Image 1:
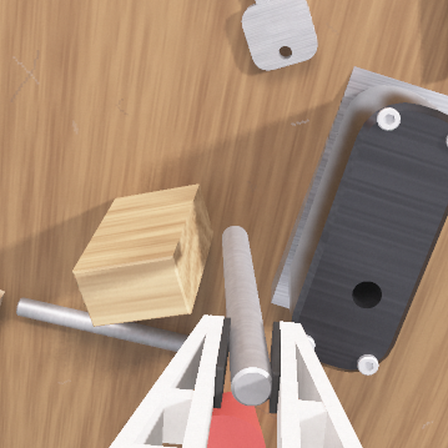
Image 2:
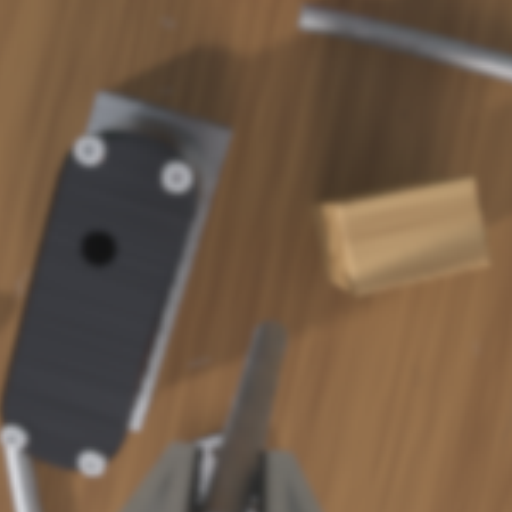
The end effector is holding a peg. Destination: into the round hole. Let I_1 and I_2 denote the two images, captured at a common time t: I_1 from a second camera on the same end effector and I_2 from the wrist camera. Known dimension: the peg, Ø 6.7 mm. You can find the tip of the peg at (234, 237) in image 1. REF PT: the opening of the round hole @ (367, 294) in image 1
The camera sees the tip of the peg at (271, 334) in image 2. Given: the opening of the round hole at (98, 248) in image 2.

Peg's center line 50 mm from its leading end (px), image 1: (244, 318)
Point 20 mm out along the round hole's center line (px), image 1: (377, 329)
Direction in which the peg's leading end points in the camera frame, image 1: [-0.03, -0.23, 0.97]
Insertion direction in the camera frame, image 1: [0.06, -0.25, 0.96]
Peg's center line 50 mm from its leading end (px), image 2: (241, 447)
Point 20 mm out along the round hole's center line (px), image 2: (79, 273)
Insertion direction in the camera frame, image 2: [0.06, -0.25, 0.97]
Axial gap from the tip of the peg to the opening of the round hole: 3 mm
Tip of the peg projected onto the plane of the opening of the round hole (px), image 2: (271, 329)
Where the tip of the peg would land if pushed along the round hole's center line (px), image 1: (235, 233)
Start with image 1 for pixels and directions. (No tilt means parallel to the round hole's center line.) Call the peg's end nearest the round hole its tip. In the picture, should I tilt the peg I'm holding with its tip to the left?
No
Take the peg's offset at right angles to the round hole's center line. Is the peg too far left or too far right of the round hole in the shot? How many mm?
Left, 33 mm
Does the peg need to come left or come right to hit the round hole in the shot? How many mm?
Right, 33 mm
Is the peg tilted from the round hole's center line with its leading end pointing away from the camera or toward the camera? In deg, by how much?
Away, 1°
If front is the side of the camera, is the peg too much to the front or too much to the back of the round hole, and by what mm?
Too much to the front, 20 mm.
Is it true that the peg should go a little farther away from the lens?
Yes
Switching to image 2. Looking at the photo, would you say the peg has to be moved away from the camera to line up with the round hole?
No
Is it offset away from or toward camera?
Away
